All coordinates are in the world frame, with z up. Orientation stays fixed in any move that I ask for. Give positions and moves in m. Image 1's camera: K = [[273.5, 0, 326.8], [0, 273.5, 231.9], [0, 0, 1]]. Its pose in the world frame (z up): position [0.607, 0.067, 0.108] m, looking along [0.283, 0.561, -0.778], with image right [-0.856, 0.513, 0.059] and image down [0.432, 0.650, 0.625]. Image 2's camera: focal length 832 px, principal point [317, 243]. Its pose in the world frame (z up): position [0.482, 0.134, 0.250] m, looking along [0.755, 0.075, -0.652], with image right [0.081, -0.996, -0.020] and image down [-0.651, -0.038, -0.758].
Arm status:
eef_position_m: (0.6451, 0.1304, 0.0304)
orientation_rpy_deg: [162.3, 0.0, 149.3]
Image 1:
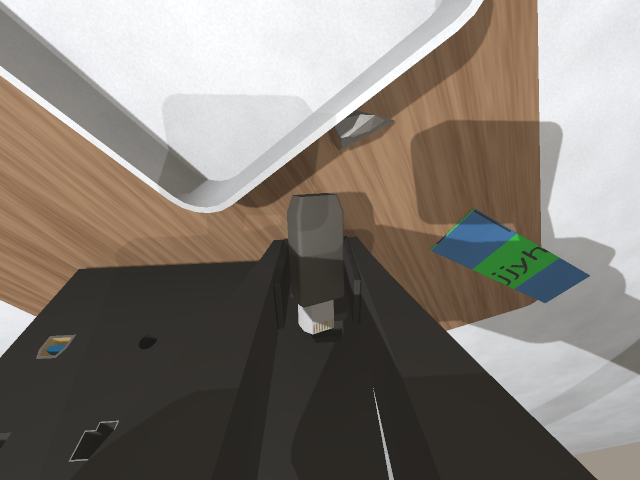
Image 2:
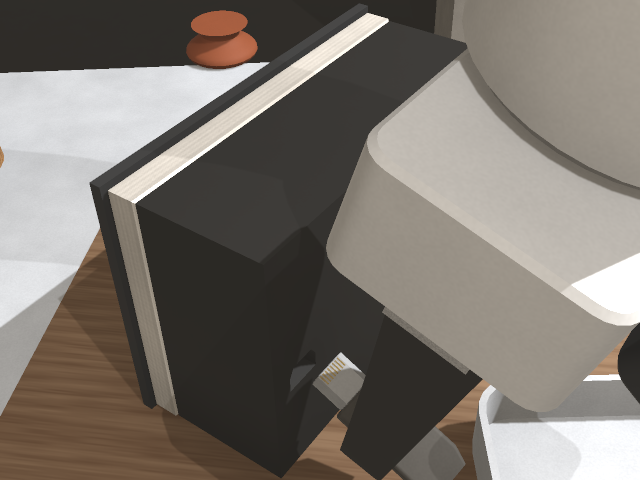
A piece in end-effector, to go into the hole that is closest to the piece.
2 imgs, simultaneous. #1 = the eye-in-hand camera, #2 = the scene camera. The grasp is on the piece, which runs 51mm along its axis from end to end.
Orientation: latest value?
[162.3, 0.0, 149.3]

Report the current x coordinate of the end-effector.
0.6451

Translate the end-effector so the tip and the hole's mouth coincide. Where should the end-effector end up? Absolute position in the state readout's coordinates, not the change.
(0.6456, 0.1380, 0.0289)
